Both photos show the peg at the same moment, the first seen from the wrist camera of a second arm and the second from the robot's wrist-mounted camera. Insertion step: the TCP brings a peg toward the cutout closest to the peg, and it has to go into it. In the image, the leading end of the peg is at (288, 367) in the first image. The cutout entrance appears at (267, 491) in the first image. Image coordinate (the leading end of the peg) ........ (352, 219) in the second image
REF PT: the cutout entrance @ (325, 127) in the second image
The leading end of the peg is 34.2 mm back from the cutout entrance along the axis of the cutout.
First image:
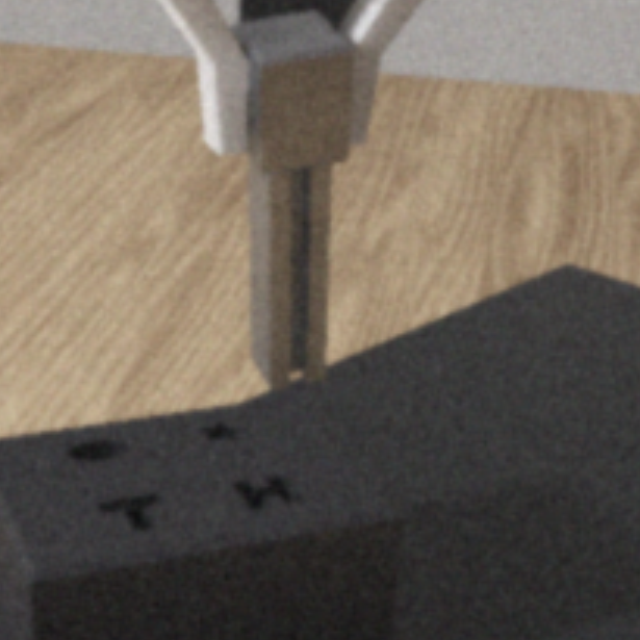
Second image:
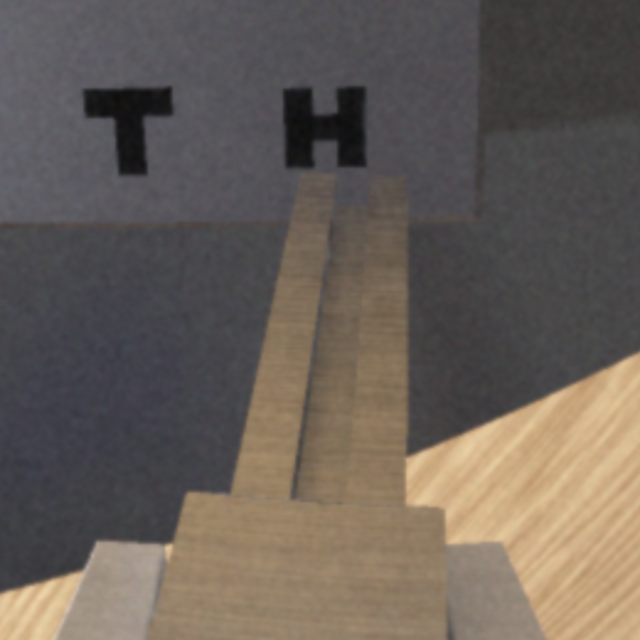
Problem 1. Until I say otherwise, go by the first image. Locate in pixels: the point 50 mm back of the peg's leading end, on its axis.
(289, 172)
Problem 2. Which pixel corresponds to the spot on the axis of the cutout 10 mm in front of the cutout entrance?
(268, 455)
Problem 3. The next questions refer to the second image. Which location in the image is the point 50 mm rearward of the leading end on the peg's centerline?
(321, 518)
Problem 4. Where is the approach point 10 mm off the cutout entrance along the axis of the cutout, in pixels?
(327, 144)
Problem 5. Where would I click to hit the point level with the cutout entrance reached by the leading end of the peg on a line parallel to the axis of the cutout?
(341, 147)
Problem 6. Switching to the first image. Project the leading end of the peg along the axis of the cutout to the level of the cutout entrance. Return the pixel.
(282, 496)
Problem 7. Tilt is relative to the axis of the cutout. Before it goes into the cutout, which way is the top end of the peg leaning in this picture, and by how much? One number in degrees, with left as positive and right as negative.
2°
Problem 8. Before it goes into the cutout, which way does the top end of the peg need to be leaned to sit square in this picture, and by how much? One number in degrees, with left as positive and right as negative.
-2°
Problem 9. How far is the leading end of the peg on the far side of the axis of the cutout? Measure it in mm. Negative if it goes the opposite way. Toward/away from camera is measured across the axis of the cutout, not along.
-2.2
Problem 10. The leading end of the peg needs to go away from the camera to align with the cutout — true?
Yes
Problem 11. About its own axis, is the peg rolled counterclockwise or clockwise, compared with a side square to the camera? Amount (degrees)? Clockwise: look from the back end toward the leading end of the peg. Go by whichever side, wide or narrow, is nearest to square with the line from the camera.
Counterclockwise, 21 degrees
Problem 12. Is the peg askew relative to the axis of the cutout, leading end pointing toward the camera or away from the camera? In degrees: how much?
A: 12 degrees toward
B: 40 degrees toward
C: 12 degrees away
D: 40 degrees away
C
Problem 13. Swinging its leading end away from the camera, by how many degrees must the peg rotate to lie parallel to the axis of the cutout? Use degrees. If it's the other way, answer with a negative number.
-12
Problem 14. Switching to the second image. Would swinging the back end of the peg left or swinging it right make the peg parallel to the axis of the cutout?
Right
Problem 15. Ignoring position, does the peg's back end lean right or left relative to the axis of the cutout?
Left
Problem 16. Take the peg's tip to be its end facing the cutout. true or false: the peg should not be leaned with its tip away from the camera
false
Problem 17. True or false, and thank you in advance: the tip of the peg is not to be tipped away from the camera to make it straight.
False
